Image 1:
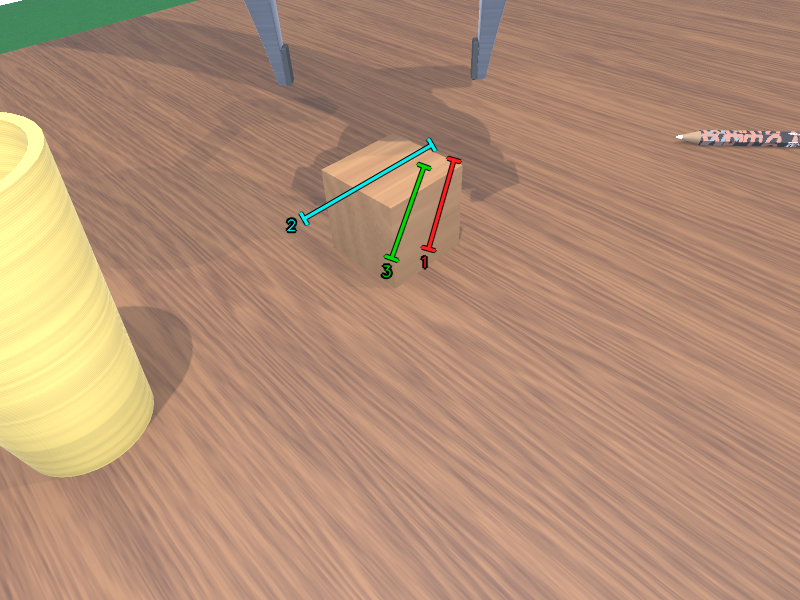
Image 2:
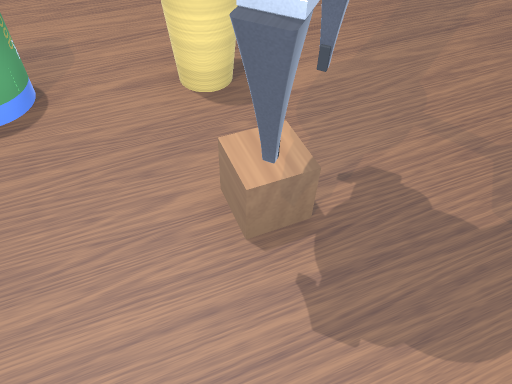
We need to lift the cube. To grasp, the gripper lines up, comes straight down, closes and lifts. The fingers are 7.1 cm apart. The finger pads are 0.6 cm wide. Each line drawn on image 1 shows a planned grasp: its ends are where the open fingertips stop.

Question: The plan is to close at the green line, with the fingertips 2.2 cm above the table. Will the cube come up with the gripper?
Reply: Yes.
